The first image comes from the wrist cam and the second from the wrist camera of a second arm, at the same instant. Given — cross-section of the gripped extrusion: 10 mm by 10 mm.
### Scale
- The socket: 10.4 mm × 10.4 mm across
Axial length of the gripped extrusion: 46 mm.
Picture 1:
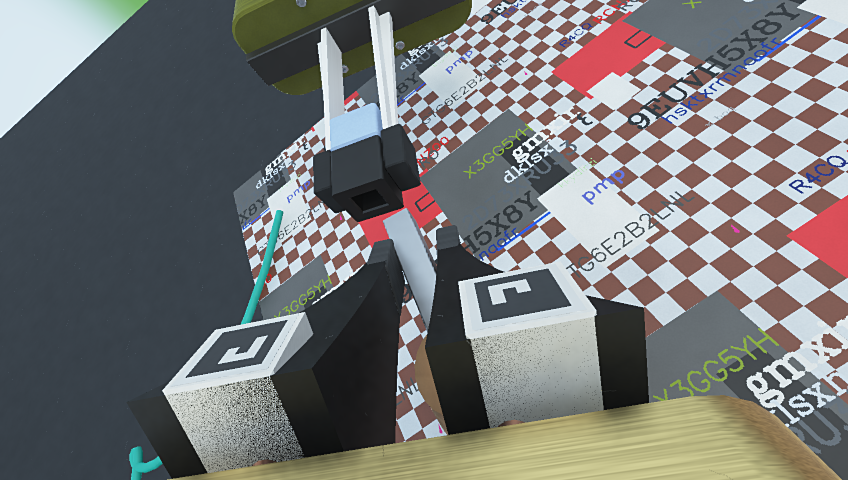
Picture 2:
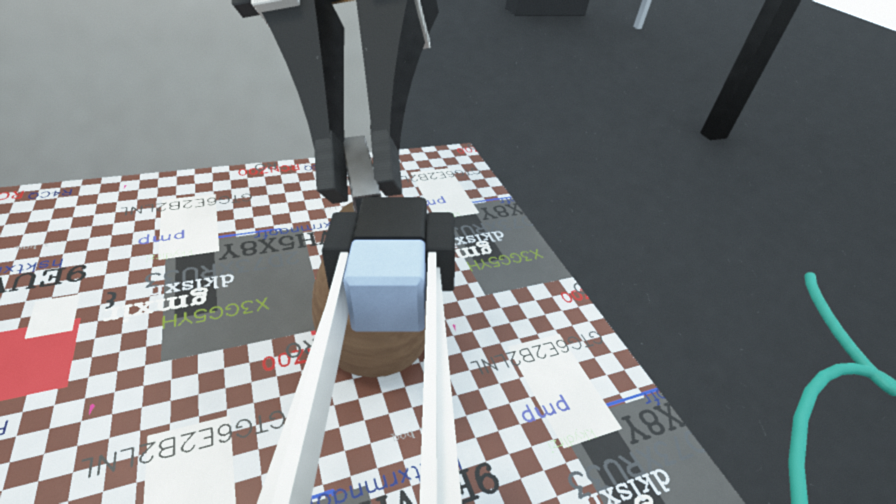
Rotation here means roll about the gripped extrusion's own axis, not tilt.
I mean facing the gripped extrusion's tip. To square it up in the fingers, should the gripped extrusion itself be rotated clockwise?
no
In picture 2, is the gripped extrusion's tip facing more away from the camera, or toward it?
toward
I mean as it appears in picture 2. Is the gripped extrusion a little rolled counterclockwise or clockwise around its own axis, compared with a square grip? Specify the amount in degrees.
clockwise, 9°
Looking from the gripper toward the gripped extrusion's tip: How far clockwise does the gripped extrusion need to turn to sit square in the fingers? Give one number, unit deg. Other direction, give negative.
+9
